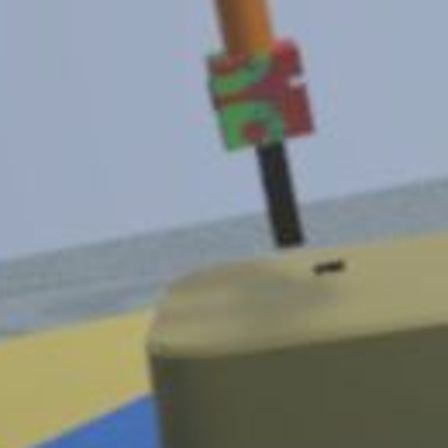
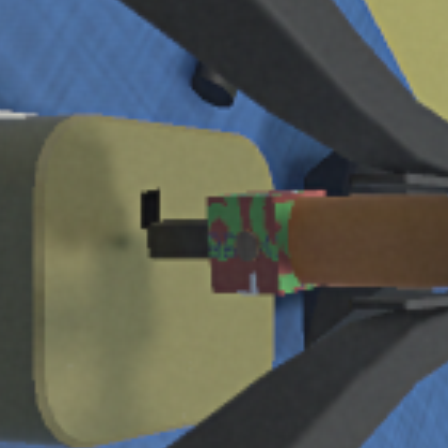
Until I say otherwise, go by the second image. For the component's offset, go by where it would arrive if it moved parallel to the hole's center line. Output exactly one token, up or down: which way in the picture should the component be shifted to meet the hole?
up
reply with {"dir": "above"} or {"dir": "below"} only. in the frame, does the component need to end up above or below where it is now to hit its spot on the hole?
{"dir": "above"}
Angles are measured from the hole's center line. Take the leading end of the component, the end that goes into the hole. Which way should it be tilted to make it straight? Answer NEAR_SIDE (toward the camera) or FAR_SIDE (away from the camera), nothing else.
NEAR_SIDE
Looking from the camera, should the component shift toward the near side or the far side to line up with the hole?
Far side
